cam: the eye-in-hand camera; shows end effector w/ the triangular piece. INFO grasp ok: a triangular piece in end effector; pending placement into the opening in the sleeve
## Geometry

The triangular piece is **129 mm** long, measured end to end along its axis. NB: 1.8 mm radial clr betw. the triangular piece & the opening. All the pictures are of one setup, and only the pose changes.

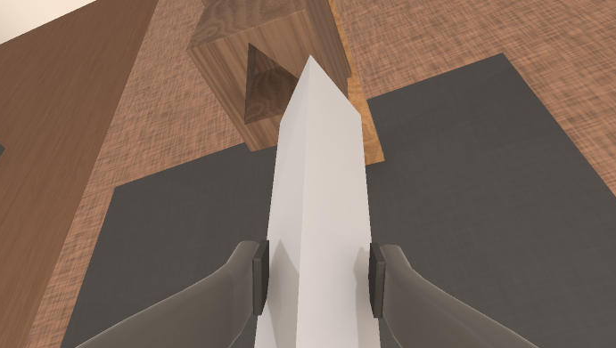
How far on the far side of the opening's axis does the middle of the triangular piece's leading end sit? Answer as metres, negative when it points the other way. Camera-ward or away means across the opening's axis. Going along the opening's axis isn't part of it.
-0.004
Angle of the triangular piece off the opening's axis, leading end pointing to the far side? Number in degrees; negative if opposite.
0
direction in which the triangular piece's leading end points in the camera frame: [0.01, -0.77, 0.64]

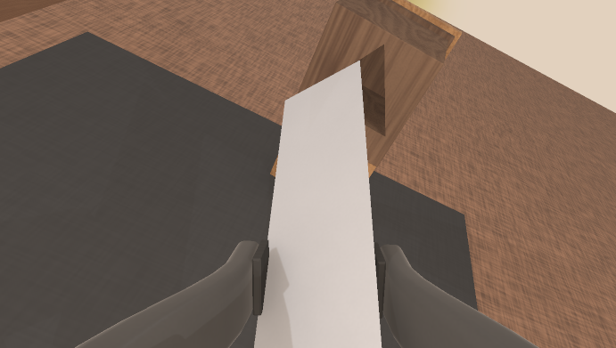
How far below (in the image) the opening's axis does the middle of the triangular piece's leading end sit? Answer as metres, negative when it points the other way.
-0.003
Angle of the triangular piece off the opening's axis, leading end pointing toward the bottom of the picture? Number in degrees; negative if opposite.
-15
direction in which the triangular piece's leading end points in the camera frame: [0.02, -0.77, 0.64]

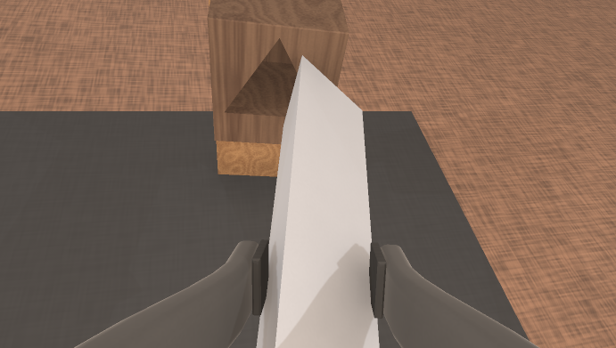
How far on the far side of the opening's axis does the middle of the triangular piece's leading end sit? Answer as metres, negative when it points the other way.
0.003
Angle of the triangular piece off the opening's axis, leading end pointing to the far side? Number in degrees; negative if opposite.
1
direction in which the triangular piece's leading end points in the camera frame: [0.02, -0.77, 0.64]

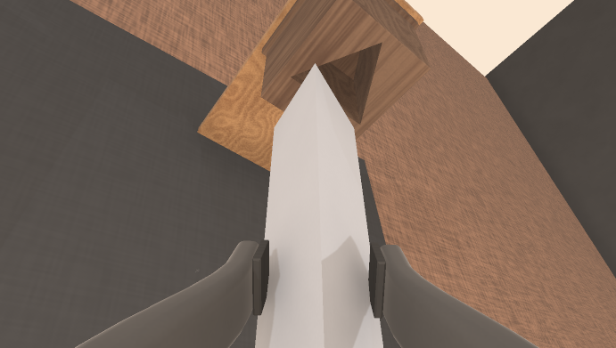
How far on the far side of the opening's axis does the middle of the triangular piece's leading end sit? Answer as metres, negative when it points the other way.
0.001
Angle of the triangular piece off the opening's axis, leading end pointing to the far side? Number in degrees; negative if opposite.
0
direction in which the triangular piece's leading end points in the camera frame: [-0.03, -0.73, 0.68]

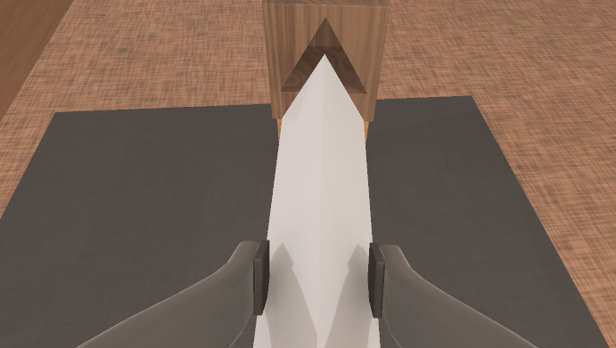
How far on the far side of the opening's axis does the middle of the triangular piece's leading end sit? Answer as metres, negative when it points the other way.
0.000
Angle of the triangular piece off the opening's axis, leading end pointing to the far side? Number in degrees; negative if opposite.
0
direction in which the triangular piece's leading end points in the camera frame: [0.02, -0.77, 0.64]

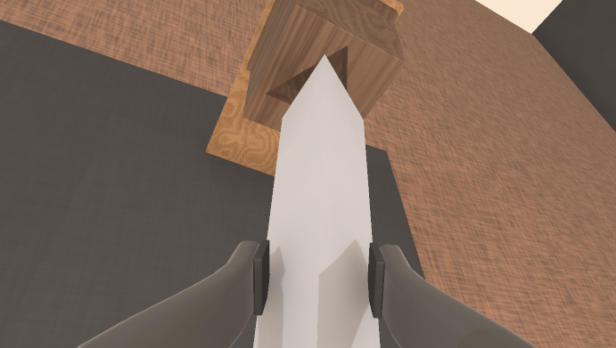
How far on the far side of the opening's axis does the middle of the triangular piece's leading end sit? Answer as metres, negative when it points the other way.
-0.003
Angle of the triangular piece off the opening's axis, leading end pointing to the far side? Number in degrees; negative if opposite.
-2
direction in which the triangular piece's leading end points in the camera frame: [0.02, -0.77, 0.64]

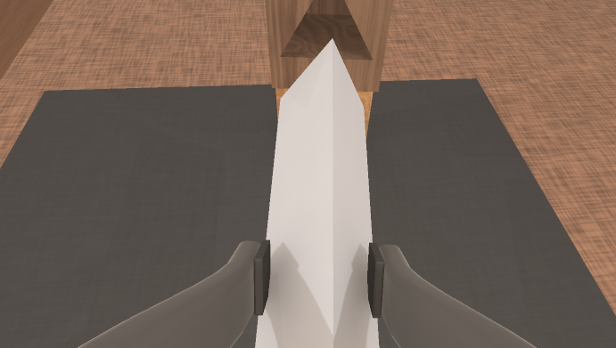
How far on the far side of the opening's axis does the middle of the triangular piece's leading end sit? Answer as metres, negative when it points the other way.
0.008
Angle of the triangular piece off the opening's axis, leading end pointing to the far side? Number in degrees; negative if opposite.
-6
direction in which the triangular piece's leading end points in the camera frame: [0.01, -0.83, 0.56]

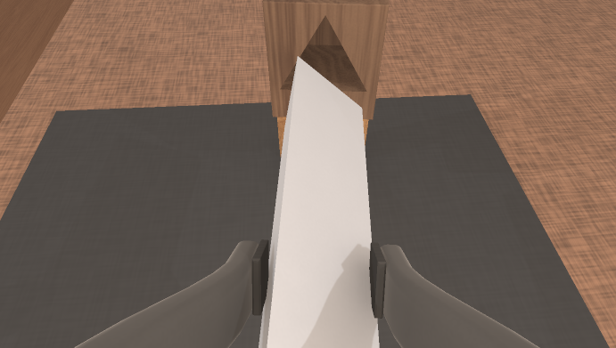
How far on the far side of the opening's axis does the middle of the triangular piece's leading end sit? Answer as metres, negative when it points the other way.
0.000
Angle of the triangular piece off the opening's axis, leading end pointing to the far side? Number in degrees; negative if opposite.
0
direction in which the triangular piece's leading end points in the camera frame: [0.02, -0.77, 0.64]
